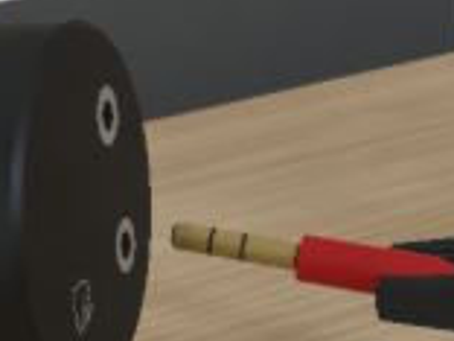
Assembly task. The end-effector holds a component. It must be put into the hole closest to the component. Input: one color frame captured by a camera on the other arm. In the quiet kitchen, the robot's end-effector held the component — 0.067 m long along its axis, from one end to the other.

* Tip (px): (173, 234)
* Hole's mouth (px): (125, 245)
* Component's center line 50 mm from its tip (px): (388, 273)
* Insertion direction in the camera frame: [-0.95, -0.05, 0.30]
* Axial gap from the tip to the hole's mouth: 10.9 mm
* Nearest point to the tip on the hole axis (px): (170, 245)
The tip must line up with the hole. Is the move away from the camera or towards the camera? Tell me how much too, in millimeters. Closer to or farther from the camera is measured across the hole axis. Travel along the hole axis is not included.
Towards, 2.3 mm
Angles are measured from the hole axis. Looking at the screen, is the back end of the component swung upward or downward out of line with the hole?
downward
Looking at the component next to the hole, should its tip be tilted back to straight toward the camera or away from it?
Its tip should be tilted back away from the camera.
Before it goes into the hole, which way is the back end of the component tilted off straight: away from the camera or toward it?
The back end is tilted 4° away from the camera.
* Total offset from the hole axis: 3.4 mm
